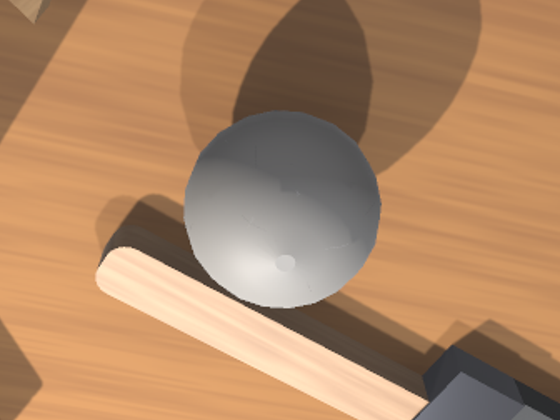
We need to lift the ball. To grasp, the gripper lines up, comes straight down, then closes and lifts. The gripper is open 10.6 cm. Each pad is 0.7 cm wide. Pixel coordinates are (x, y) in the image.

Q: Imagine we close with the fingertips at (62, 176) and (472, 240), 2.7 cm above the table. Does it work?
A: Yes
